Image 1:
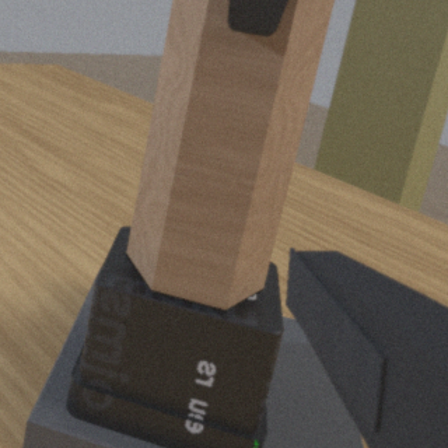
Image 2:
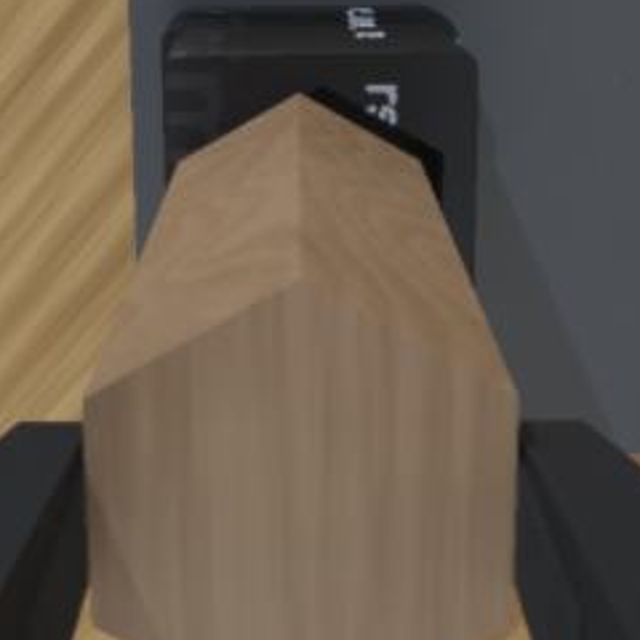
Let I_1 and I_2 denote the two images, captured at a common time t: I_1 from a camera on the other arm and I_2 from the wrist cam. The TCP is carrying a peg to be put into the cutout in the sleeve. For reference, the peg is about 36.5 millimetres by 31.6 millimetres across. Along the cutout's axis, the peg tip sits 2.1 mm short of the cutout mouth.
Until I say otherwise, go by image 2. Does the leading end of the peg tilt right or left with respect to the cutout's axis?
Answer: Right
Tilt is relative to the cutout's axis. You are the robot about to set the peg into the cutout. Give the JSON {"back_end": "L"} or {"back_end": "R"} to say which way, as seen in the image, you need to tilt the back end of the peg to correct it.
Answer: {"back_end": "R"}
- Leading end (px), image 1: (193, 269)
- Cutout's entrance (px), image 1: (192, 271)
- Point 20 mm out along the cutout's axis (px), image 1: (206, 204)
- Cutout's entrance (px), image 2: (322, 223)
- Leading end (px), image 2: (299, 228)
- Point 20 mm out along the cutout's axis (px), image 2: (332, 268)
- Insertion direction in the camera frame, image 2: [-0.04, -0.20, 0.98]
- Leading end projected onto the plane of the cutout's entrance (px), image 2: (298, 224)
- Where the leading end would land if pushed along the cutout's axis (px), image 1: (191, 276)
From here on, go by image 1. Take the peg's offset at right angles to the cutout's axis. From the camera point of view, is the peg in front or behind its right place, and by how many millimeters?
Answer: In front, 3.1 mm
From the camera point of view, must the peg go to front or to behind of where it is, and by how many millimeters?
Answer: To behind, 3.1 mm
